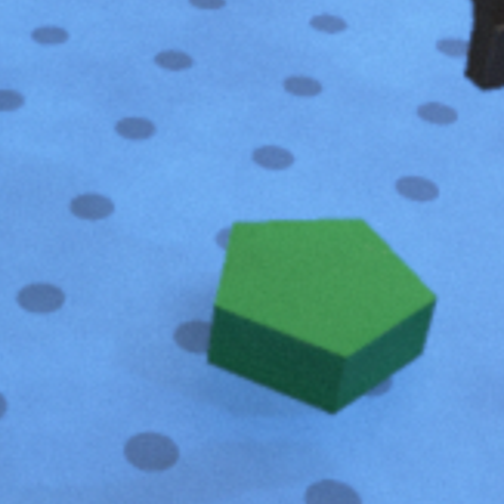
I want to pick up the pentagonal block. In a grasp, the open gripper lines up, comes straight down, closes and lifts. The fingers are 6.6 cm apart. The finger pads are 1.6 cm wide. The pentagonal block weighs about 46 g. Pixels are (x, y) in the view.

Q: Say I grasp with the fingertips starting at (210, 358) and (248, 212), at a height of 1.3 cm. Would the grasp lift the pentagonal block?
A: Yes
